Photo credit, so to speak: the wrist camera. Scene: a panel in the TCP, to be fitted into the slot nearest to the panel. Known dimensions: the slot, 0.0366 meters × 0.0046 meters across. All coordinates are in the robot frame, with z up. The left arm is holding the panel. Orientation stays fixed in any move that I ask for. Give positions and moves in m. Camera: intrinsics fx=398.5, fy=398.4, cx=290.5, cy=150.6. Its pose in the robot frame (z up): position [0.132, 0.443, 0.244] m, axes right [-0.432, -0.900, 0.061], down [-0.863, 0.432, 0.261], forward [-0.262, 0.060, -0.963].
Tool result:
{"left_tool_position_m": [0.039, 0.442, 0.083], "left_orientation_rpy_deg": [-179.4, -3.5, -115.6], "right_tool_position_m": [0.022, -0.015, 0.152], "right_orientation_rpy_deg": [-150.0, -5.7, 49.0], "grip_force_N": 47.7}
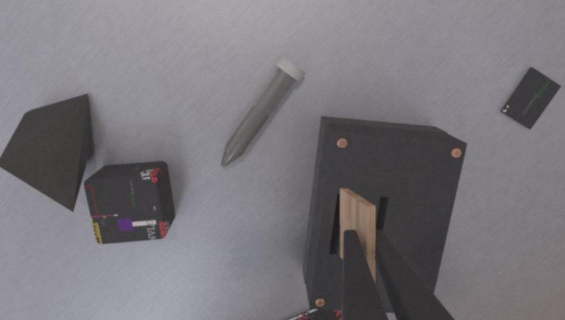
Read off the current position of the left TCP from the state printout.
[0.039, 0.442, 0.083]
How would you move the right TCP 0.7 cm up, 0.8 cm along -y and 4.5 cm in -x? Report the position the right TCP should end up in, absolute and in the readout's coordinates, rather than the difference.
[-0.023, -0.023, 0.159]
